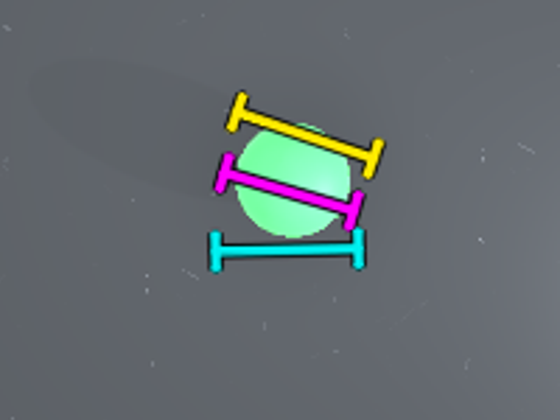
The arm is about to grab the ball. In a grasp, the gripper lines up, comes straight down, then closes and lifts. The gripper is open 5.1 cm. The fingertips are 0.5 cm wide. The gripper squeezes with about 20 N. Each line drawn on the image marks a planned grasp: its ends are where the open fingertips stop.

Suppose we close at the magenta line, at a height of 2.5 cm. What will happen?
It's held firmly, and lifts cleanly.
